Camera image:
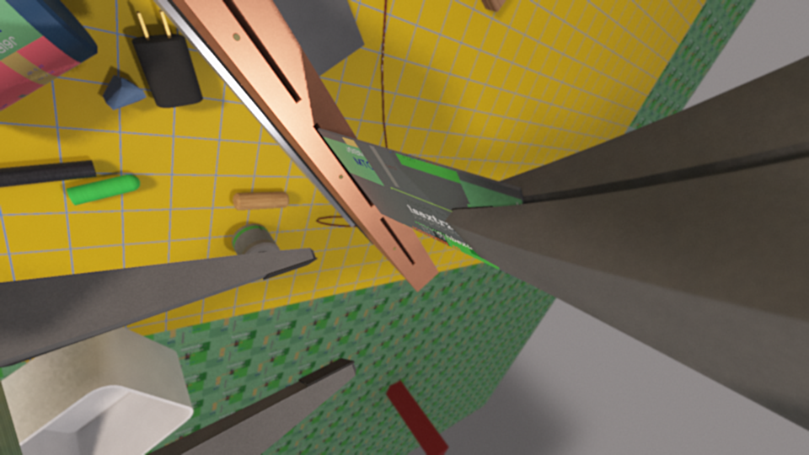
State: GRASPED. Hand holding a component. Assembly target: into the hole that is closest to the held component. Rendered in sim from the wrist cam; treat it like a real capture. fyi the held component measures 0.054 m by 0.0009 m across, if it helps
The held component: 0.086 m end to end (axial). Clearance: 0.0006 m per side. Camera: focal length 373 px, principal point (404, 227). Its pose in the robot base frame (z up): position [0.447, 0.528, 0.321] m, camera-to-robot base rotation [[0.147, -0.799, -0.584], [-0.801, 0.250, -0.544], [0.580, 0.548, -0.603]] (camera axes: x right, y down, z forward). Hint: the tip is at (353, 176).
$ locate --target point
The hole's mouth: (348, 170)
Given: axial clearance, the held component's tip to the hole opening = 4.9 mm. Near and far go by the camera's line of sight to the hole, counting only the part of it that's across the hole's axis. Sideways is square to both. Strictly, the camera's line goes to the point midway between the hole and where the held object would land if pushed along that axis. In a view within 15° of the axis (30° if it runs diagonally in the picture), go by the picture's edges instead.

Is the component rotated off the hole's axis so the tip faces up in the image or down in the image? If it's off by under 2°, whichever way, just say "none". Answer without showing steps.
Down
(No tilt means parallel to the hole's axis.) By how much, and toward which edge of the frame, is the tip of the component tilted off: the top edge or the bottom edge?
14° toward the bottom edge
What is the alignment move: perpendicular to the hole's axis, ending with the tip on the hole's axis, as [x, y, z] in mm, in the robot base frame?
[0.0, 0.0, 0.0]
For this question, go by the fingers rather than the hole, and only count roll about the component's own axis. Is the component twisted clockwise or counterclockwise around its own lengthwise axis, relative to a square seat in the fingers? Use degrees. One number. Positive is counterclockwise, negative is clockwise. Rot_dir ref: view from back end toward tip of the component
0
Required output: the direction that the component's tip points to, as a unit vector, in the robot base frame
[-0.21, 0.13, -0.97]
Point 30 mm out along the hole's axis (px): (385, 205)
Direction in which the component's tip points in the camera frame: [-0.69, -0.33, 0.64]
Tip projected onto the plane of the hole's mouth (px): (347, 170)
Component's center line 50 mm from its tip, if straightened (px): (424, 242)
